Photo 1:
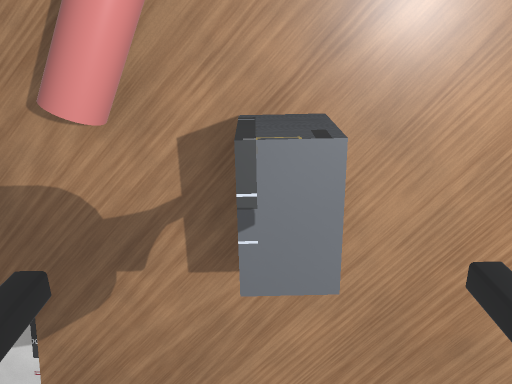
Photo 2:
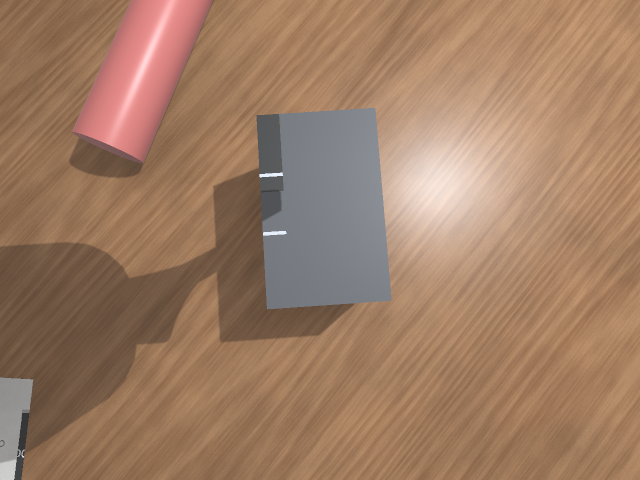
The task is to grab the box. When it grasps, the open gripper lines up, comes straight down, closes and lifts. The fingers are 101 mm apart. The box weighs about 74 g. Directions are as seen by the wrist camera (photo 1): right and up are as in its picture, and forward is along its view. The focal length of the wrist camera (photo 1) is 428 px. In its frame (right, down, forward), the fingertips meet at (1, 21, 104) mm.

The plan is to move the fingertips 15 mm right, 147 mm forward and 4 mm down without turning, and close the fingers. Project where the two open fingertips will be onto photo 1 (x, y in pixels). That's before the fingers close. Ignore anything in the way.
(195, 236) and (367, 232)

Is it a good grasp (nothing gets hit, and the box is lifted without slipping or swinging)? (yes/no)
yes

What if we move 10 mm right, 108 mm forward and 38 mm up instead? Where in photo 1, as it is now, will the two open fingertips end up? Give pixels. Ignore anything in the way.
(175, 160) and (378, 155)

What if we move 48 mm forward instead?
(115, 254) and (399, 248)

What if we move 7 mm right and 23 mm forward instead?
(111, 266) and (451, 259)

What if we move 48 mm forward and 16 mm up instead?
(115, 209) and (399, 203)

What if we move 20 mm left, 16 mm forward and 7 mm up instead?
(6, 244) and (366, 237)
